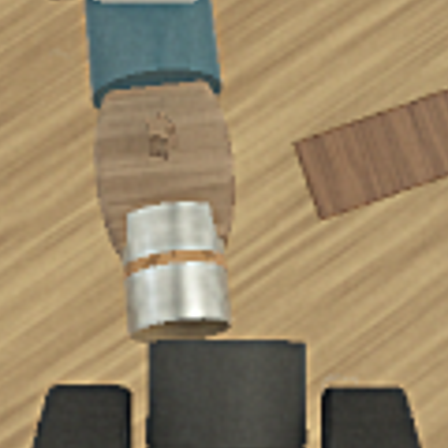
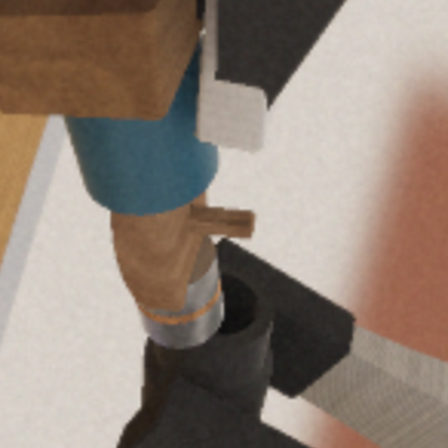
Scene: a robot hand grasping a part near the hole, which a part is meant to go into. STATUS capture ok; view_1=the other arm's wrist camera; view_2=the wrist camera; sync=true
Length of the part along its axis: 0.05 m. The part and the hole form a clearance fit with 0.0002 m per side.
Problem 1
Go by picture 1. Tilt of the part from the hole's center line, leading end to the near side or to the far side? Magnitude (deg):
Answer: near side, 10 degrees

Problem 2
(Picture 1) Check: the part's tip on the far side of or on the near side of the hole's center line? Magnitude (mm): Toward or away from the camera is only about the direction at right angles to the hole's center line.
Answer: far side, 3 mm

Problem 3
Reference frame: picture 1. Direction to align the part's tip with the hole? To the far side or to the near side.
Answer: near side

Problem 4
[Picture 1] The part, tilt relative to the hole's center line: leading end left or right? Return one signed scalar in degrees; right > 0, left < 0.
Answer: 7

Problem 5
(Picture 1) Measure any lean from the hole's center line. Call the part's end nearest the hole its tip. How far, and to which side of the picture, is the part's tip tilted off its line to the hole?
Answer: 7° to the right

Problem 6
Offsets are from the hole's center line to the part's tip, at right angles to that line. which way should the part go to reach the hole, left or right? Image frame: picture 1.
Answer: right

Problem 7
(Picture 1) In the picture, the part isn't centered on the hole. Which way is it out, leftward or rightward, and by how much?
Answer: Leftward, 4 mm
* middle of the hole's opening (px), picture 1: (227, 342)
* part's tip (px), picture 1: (180, 331)
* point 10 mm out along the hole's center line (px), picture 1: (227, 232)
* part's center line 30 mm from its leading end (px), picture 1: (151, 40)
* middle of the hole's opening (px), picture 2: (216, 302)
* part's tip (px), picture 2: (182, 315)
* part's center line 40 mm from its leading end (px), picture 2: (119, 26)
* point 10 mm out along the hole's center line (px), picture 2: (225, 244)
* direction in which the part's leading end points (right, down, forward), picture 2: [0.20, 0.62, 0.76]
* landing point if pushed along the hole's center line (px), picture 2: (182, 321)
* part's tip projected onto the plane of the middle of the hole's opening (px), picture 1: (180, 344)
